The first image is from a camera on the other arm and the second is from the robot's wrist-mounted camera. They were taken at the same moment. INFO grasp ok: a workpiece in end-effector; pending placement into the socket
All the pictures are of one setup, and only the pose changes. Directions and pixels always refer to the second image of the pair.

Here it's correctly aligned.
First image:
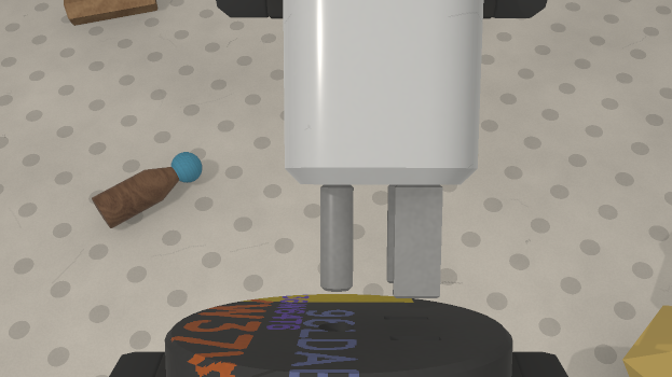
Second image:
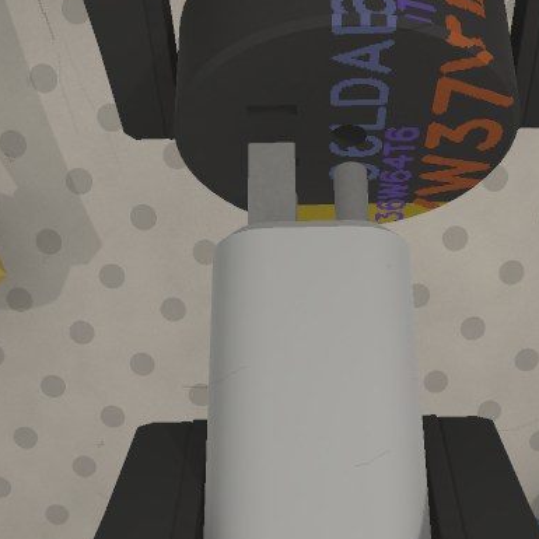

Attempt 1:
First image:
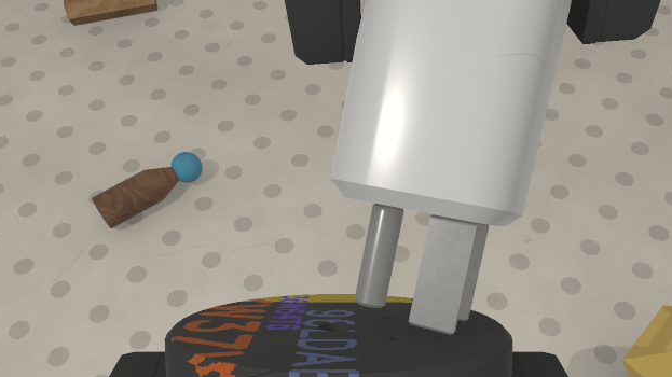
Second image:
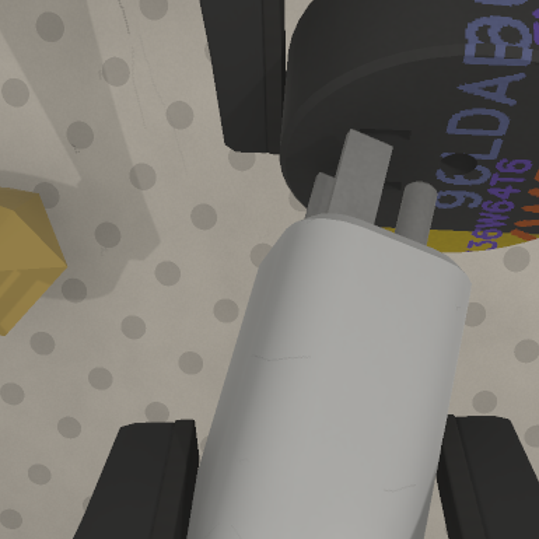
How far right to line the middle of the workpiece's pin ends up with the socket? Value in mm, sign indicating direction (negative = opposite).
4.5

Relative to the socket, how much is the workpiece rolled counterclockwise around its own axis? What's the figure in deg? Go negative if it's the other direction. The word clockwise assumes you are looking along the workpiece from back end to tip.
-19.8

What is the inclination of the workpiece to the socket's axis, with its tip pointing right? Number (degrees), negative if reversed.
10.5

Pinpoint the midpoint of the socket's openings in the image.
(417, 162)

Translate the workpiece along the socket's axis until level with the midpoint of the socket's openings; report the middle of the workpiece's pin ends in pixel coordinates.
(385, 162)

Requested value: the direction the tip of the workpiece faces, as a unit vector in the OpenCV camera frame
[0.24, -0.90, 0.36]

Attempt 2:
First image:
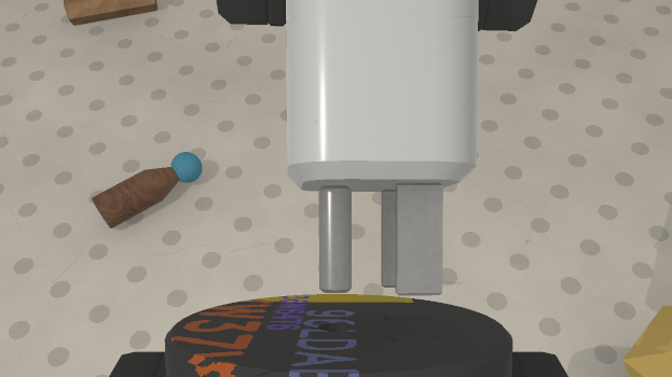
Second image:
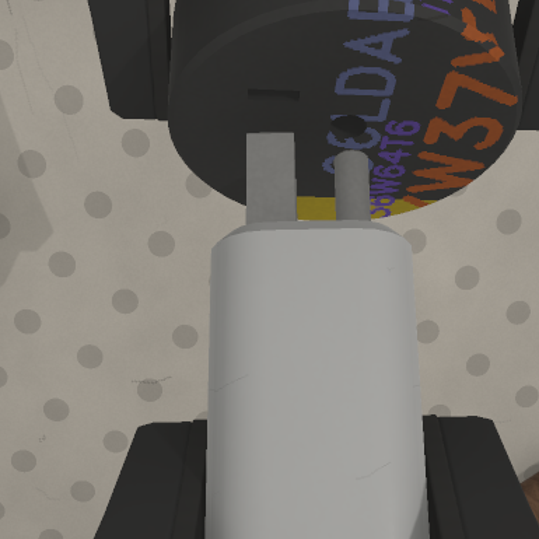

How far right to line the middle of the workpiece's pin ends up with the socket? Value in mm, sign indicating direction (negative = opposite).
-0.2

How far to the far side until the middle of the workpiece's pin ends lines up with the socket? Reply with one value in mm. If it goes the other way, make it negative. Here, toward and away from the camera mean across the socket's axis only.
0.0

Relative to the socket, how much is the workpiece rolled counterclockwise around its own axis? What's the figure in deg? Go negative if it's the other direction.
5.4

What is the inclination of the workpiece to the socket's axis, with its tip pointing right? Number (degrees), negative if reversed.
0.0

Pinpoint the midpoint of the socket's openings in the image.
(307, 125)

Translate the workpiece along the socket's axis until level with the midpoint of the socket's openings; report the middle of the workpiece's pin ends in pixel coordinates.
(308, 125)

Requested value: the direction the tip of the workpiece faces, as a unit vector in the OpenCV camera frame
[-0.02, -0.95, 0.30]

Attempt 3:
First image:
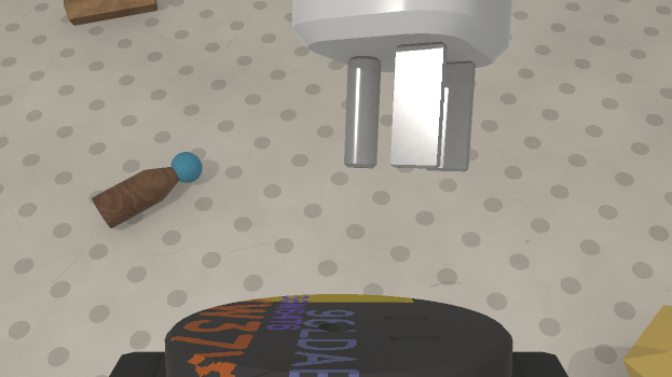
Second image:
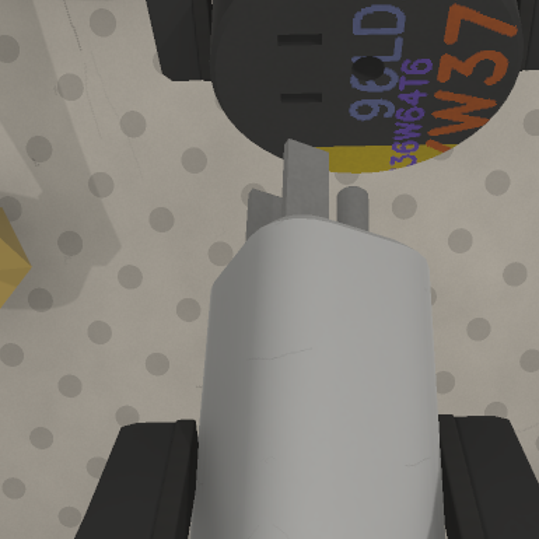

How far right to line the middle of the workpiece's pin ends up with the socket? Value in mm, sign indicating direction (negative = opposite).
2.7

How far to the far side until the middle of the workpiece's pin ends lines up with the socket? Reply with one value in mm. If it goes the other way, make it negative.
0.8

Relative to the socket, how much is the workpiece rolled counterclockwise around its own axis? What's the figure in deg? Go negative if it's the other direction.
-27.6

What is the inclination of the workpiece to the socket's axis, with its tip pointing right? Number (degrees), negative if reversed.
1.9

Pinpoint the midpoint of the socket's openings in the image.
(332, 69)

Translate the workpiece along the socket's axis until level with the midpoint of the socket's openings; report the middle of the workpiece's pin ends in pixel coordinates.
(315, 66)

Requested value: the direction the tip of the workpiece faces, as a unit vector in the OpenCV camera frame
[0.02, -0.89, 0.46]

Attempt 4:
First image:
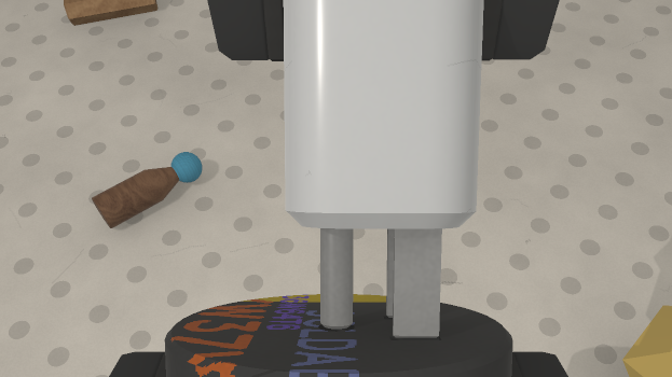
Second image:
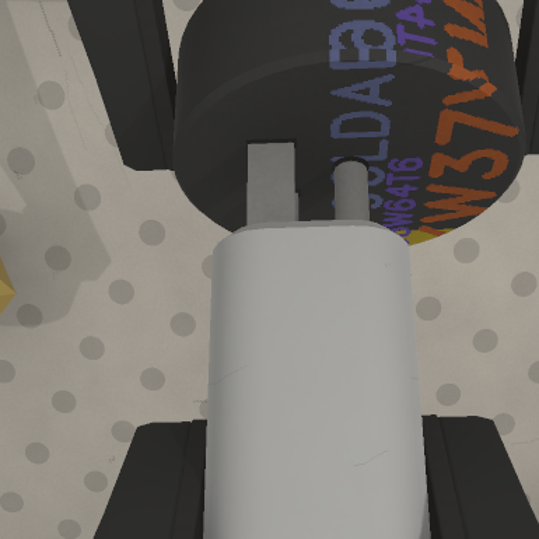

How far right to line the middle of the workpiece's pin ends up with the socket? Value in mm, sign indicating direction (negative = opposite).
0.0

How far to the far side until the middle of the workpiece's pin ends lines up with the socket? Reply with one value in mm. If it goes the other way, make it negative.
0.0

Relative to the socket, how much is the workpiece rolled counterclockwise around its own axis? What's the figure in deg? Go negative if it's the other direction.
0.0

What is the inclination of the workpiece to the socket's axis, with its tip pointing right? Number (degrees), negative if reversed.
0.0

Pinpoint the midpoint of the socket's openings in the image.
(310, 168)

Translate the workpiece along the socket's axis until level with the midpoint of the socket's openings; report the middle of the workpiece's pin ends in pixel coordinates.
(309, 168)

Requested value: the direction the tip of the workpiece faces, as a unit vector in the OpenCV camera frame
[-0.02, -0.92, 0.38]
